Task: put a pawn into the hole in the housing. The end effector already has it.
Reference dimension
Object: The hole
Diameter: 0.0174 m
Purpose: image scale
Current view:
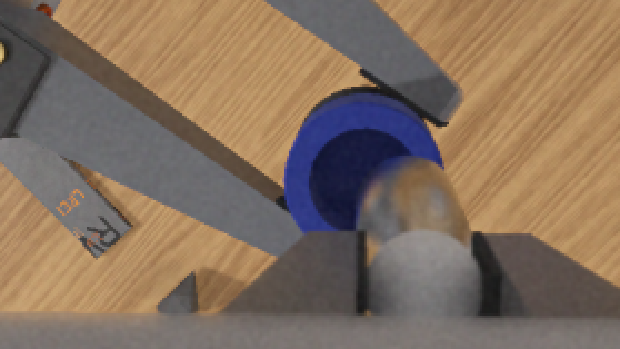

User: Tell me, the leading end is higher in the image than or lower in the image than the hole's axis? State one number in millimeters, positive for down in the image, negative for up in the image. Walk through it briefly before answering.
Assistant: Leading end at (406, 203), hole at (364, 183)
Gap along the axis ≈ 7.4 mm
Pushed straight in, it lands at (403, 192)
Its miss has a component of 8.9 px down in the image
Scale that way ≈ 6.24 px/mm
Offset = 8.9 / 6.24 = 1.4 mm
=> 1.4
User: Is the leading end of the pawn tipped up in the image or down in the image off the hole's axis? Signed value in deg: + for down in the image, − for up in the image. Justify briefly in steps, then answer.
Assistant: Leading end at (406, 203)
30 mm back along its center line: (421, 280)
If it were straight, that would be at (419, 265)
The difference has a component of 15.1 px down in the image
At about 8.2 px/mm, that's 15.1 / 8.2 = 1.8 mm
Its tail end leans asin(1.8 / 30) = 3° that way, so its leading end points up in the image
=> -3
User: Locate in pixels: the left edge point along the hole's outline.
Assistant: (308, 183)
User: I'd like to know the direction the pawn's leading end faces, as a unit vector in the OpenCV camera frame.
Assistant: [-0.01, -0.32, 0.95]
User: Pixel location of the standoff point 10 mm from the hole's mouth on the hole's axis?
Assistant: (364, 198)
